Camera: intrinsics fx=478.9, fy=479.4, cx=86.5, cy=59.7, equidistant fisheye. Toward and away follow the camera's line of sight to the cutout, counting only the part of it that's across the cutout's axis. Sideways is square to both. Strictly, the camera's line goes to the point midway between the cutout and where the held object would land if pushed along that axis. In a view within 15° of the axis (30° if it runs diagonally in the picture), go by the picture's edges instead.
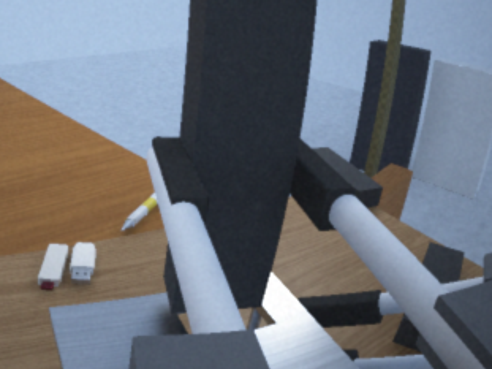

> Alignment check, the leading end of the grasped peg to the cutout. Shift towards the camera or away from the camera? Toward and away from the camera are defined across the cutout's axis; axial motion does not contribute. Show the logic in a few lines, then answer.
Bottom at (211, 292), cutout at (225, 315)
Gap along the axis ≈ 7.3 mm
Pushed straight in, it lands at (208, 307)
Its miss has a component of 5.0 px away from the camera
Scale that way ≈ 1.87 px/mm
Offset = 5.0 / 1.87 = 2.7 mm
Final answer: Towards
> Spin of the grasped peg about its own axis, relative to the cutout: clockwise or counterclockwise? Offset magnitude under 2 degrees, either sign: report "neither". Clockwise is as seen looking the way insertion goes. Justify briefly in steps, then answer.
Across its bottom, its midline runs from (167, 294) to (253, 289)
Matched to the cutout, that would run from (169, 300) to (250, 283)
So it's rolled about 12° clockwise
Final answer: Clockwise
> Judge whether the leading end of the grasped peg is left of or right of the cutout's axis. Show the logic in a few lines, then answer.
Bottom at (211, 292), cutout at (225, 315)
Gap along the axis ≈ 7.3 mm
Pushed straight in, it lands at (208, 307)
Its miss has a component of 18.5 px left
Scale that way ≈ 2.9 px/mm
Offset = 18.5 / 2.9 = 6.4 mm
Final answer: Left
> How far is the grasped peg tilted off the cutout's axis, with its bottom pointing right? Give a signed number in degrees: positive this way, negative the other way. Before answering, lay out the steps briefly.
Bottom at (211, 292)
50 mm back along its center line: (234, 157)
If it were straight, that would be at (234, 157)
The difference has a component of 0.0 px right
At about 3.38 px/mm, that's 0.0 / 3.38 = 0.0 mm
Its tail end leans asin(0.0 / 50) = 0° that way
Final answer: 0
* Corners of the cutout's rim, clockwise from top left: (172, 306), (250, 290), (277, 323), (194, 344)
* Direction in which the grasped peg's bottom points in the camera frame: [-0.03, 0.98, 0.21]
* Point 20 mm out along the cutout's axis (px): (235, 269)
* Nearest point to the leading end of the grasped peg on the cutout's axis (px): (228, 300)
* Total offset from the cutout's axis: 6.9 mm
